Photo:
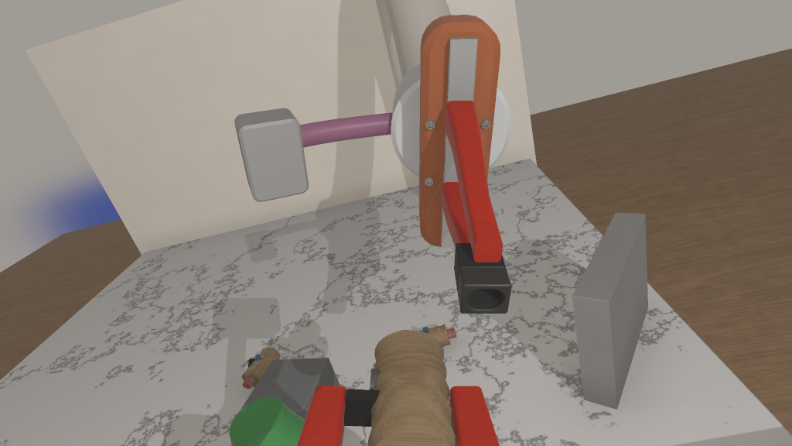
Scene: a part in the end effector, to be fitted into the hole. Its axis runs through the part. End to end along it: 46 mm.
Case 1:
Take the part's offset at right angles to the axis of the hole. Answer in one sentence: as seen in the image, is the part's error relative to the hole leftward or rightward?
Its error is leftward.
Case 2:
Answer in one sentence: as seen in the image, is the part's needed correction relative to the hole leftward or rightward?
Its needed correction is rightward.
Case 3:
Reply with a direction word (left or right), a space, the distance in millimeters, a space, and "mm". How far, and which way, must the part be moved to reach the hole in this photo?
right 26.9 mm
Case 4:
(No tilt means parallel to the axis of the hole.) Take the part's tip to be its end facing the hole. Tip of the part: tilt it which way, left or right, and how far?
2° to the right
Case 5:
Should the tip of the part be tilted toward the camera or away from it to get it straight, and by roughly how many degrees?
Toward the camera, 8°
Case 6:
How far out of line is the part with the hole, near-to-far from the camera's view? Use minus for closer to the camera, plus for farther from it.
+13.0 mm
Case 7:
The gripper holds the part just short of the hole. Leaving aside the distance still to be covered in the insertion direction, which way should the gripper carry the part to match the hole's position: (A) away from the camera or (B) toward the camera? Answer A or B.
B
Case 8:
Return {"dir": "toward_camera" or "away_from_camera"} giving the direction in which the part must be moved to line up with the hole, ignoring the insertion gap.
{"dir": "toward_camera"}
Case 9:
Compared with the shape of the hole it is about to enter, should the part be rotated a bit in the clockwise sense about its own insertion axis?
No
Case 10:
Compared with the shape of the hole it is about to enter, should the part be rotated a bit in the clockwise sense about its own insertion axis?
No
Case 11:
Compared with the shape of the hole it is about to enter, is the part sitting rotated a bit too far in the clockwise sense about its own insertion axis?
Yes
